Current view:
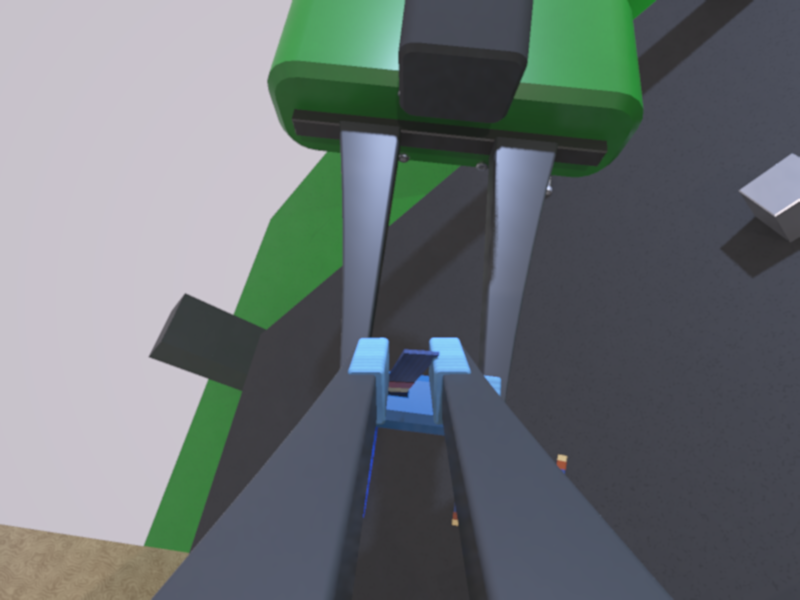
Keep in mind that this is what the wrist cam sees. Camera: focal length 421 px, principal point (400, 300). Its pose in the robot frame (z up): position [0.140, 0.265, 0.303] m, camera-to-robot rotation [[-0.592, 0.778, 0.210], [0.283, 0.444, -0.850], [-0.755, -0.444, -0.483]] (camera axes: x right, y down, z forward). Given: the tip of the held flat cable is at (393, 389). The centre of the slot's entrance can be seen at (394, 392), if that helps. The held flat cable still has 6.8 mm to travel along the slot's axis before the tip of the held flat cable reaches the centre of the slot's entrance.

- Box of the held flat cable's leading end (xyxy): [380, 386, 407, 392]
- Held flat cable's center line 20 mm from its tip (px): (409, 369)
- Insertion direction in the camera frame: [-0.02, 0.44, 0.90]
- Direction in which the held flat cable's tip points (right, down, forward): [-0.18, 0.41, 0.89]
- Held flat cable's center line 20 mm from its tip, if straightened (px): (394, 366)
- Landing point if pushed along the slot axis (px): (393, 395)
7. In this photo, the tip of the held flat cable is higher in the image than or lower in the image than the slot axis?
Lower
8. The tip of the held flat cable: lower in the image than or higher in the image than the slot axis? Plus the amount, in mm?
0.7 mm lower
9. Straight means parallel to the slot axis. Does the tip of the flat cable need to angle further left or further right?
Further right
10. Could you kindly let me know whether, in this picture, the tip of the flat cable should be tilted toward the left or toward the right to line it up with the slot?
The tip should be tilted toward the right.
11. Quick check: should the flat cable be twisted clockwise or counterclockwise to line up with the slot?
clockwise
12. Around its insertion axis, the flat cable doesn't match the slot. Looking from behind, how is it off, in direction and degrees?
Counter-clockwise by 7°
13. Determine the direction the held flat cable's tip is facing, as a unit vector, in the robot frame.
[0.61, -0.63, -0.48]
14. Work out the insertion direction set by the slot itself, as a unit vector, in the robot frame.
[0.55, -0.57, -0.61]
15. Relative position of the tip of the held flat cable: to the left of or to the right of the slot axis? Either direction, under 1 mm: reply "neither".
neither
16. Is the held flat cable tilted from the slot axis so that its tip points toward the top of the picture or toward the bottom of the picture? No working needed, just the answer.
Up
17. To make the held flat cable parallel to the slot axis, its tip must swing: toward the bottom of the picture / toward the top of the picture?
Down
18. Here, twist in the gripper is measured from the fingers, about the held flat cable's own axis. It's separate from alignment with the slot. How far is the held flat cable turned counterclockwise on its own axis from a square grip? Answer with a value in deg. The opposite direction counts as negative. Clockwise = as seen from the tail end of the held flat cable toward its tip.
0
